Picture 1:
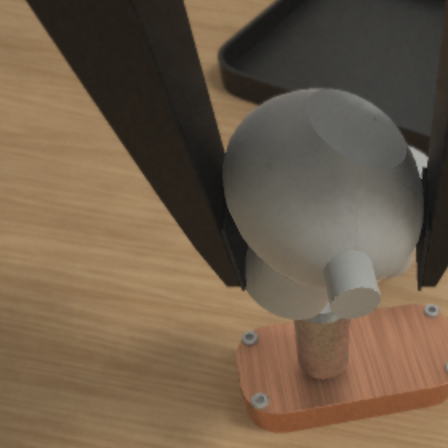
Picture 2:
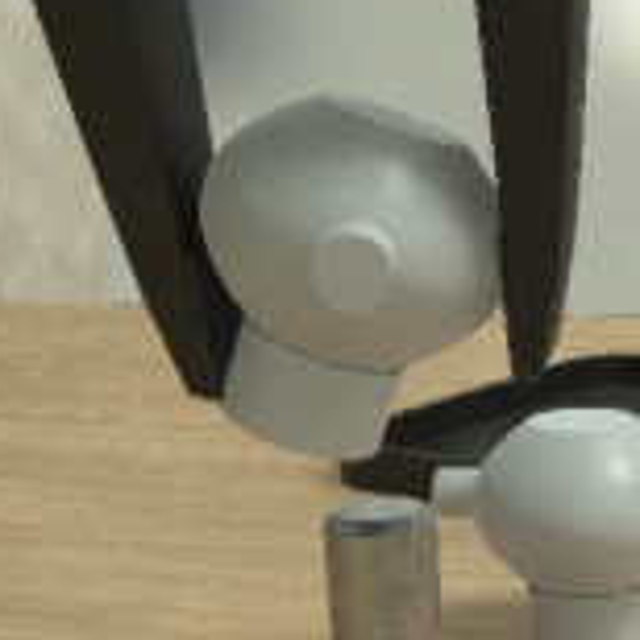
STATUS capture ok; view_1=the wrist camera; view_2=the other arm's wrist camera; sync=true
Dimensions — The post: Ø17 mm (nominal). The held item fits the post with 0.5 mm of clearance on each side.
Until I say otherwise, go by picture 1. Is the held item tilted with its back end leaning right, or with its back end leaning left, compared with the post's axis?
Right
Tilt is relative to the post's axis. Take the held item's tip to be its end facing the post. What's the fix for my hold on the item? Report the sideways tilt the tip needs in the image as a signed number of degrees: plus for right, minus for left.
21°
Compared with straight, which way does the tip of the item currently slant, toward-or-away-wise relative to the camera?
Away from the camera
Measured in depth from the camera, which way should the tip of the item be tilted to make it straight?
Toward the camera
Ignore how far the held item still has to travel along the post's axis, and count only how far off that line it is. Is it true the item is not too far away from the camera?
Yes
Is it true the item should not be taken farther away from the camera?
No
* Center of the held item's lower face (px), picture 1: (286, 283)
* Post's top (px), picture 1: (321, 295)
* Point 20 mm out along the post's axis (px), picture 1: (319, 241)
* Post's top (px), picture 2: (378, 508)
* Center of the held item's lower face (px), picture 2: (299, 426)
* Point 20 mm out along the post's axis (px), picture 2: (370, 376)
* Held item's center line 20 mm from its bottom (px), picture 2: (341, 293)
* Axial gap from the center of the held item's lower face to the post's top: 14.7 mm
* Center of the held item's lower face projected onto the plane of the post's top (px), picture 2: (307, 525)
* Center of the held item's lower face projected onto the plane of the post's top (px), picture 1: (290, 320)
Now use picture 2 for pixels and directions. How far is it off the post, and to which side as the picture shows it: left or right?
10.5 mm to the left
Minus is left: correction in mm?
10.5 mm
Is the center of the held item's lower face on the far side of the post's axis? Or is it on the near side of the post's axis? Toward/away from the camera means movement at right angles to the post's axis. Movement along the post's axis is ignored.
Near side
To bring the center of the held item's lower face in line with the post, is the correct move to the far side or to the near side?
Far side
